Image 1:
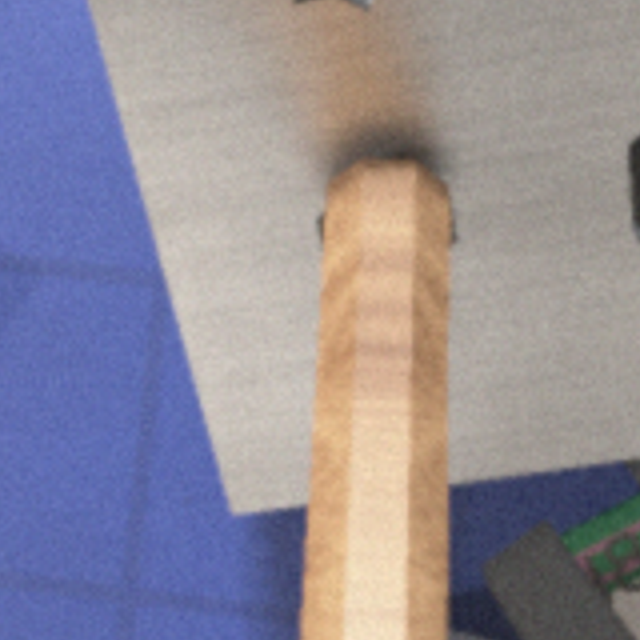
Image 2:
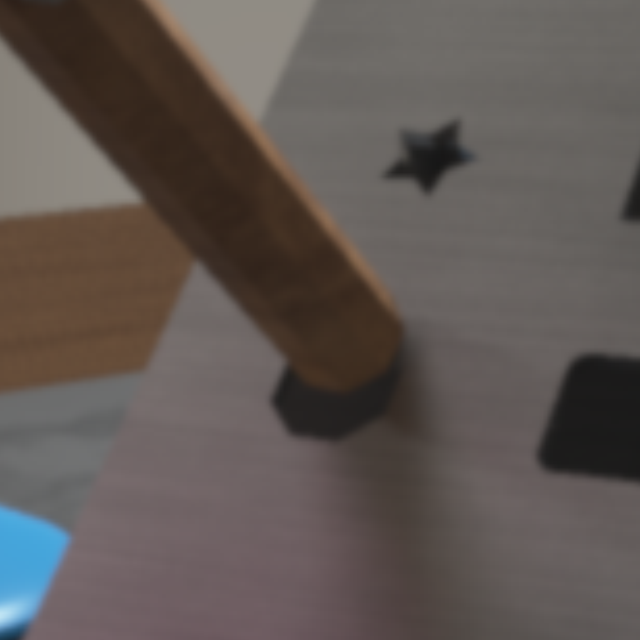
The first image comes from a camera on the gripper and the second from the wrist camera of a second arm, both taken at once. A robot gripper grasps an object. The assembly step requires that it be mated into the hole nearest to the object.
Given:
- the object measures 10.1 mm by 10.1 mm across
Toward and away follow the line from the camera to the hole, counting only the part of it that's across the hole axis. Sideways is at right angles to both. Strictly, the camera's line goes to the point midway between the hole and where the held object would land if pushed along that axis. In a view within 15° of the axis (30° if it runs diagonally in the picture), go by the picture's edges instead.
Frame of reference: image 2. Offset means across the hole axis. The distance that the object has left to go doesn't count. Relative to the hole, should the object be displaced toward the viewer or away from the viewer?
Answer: Toward the viewer

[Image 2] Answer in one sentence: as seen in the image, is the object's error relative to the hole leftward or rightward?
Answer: Its error is rightward.

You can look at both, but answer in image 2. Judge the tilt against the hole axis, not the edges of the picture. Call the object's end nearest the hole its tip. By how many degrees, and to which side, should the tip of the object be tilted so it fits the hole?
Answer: 8° to the left

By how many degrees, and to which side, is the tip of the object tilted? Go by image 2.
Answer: 8° to the right

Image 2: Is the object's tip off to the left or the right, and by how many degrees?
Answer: The right, 8°
